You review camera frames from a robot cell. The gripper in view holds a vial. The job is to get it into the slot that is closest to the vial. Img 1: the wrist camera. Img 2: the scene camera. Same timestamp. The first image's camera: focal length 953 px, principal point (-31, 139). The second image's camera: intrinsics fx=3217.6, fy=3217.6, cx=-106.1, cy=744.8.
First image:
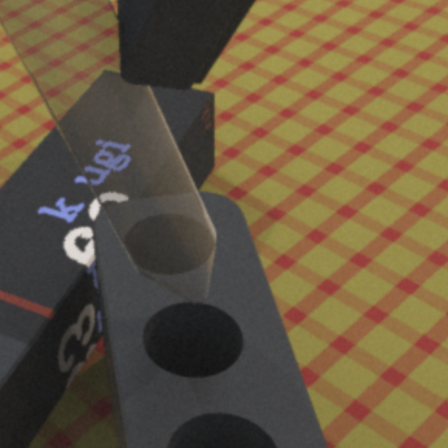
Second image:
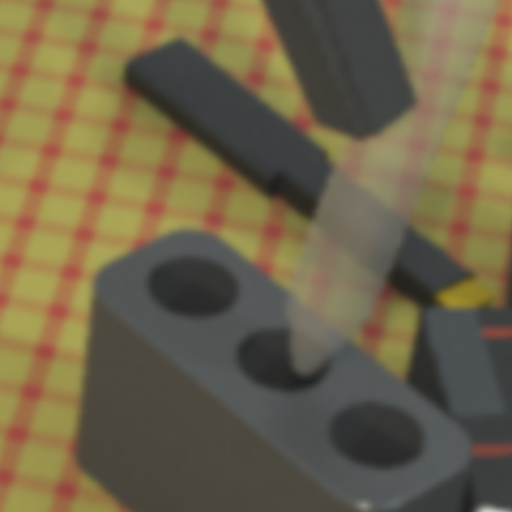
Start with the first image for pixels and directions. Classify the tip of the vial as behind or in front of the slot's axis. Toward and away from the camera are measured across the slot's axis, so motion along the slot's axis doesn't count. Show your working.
The first image: tip at (197, 294), slot at (192, 338)
The second image: tip at (302, 369), slot at (283, 359)
Let g be the gap along the axis, d the offset away from the first image's camera, and s the offset to the right in the first image
s ≈ 0.9 mm
In the first image it looks 6.9 mm out along the axis: 0.66 g + 0.76 d = 6.9
In the second image it looks -1.1 mm out along the axis: 0.75 g - 0.51 d - 0.42 s = -1.1
Solving: g = 3.3 mm, d = 6.2 mm
Answer: behind

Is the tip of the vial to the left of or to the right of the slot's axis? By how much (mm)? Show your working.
Tip at (197, 294), slot at (192, 338)
Gap along the axis ≈ 3.3 mm
Pushed straight in, it lands at (197, 309)
Its miss has a component of 5.8 px to the right
Scale that way ≈ 6.42 px/mm
Offset = 5.8 / 6.42 = 0.9 mm
Answer: right, 0.9 mm

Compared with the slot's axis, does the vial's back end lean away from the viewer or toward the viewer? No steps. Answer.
toward

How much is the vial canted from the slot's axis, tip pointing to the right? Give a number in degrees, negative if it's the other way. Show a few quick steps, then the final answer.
Tip at (197, 294)
50 mm back along its center line: (79, 60)
If it were straight, that would be at (193, 25)
The difference has a component of 114.0 px to the left
At about 7.77 px/mm, that's 114.0 / 7.77 = 14.7 mm
Its back end leans asin(14.7 / 50) = 17° that way, so its tip points to the right
Answer: 17
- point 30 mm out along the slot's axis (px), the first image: (189, 194)
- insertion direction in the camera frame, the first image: [0.15, 0.79, 0.59]
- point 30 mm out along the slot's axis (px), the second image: (308, 215)
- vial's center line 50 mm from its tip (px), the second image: (412, 92)
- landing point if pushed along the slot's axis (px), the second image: (299, 384)

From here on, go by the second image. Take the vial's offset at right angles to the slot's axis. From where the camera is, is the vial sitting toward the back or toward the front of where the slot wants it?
front
